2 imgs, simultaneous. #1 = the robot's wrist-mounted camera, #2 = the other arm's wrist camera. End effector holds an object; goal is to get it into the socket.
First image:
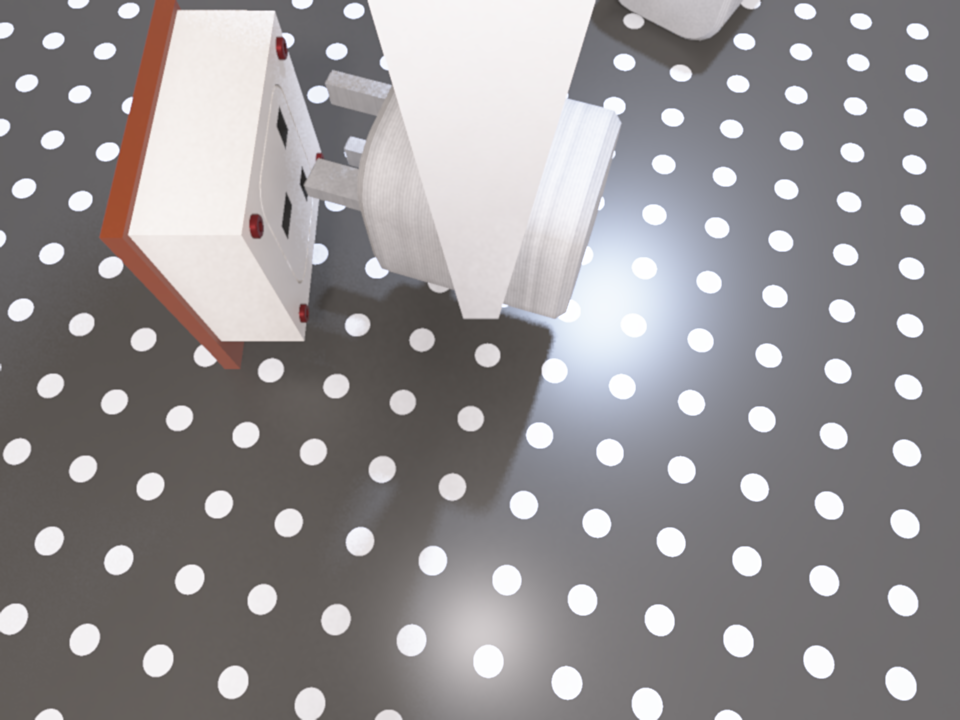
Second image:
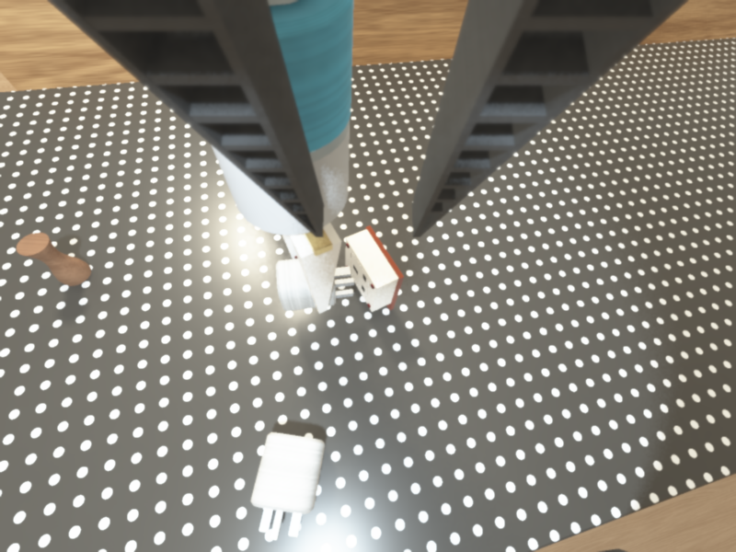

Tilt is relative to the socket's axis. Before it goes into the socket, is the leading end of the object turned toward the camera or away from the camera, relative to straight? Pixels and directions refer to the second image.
toward

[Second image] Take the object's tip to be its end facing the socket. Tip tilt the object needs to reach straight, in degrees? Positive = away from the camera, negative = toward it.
+8°

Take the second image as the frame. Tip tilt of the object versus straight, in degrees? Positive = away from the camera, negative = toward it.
-8°

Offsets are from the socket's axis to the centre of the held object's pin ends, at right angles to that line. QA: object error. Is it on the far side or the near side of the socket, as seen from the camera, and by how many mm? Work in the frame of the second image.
Near side, 10 mm

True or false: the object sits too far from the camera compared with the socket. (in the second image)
False

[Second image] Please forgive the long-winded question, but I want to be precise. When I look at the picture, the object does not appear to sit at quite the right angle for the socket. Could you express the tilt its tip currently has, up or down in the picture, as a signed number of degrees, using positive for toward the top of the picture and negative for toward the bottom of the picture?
-16°

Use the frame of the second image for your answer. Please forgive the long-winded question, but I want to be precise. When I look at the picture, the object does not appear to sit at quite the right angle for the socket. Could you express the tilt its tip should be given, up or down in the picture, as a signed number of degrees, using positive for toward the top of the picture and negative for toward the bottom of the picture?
+16°

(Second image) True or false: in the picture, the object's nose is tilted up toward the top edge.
False
